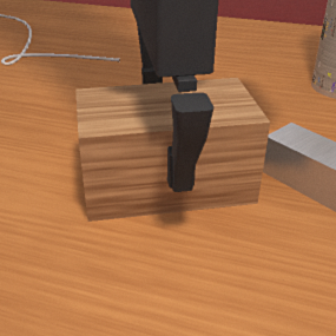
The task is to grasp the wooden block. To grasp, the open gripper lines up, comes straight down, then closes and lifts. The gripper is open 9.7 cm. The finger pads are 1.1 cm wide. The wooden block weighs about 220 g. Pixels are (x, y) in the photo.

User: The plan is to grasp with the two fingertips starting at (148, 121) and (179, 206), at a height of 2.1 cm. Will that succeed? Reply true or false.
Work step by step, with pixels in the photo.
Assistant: Way in: clear.
The fingers overlap it by 3.6 cm from their tips.
Width at the pads: 6.0 cm
Once gripped, the pads press on it head-on.
Weight: about 220 g
Center of mass: (166, 146), 0.3 cm horizontally from the middle of where it's gripped
The pads can hold that.
Answer: true
